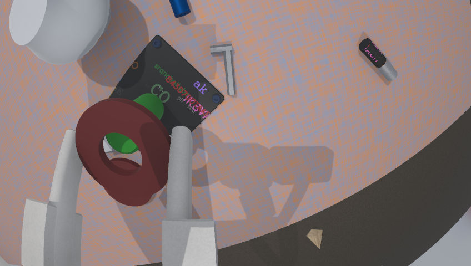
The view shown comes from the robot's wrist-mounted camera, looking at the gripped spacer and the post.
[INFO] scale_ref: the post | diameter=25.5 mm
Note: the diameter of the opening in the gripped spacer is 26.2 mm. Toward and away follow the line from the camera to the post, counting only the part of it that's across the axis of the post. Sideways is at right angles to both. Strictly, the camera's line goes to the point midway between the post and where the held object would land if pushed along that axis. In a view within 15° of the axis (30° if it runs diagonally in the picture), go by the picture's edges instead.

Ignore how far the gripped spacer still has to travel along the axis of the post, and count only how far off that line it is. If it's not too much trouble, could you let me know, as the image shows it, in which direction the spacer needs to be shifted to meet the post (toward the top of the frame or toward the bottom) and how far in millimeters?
Toward the top of the frame, 6.0 mm

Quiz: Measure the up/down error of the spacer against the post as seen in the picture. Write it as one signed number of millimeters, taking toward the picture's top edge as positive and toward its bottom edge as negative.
-6.0 mm
